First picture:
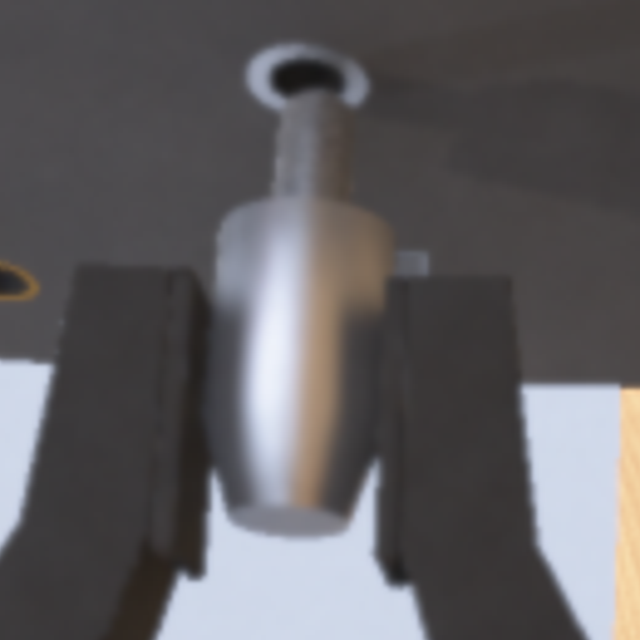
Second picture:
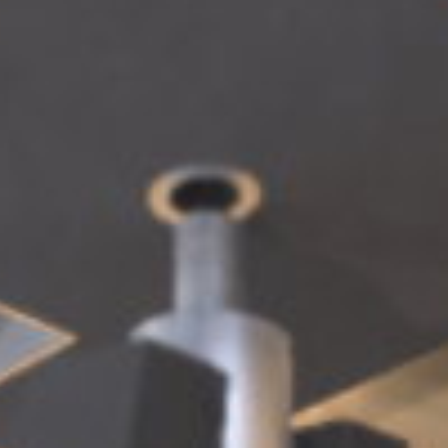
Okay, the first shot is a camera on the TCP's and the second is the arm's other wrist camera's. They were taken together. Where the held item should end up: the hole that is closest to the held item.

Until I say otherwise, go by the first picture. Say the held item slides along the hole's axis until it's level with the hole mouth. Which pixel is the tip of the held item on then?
(321,86)
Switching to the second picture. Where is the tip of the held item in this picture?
(209,219)
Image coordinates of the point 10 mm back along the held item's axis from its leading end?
(209,333)
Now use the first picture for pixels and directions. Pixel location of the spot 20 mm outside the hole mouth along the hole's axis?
(279,319)
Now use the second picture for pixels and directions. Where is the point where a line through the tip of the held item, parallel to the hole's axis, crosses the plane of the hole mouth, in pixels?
(208,204)
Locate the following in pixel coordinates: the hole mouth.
(204,196)
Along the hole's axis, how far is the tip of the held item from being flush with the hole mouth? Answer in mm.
2 mm
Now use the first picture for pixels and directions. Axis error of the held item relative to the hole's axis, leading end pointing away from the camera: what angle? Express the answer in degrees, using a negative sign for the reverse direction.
-5
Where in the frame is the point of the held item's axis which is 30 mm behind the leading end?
(289,494)
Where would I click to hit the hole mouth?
(307,81)
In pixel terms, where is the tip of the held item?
(319,102)
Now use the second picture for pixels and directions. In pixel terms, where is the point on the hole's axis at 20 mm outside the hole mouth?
(220,422)
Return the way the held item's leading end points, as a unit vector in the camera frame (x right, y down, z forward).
[-0.06, -0.82, 0.57]
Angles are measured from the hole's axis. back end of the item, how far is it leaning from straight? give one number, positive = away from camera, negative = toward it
+4°
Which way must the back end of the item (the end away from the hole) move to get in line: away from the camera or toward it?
Toward it
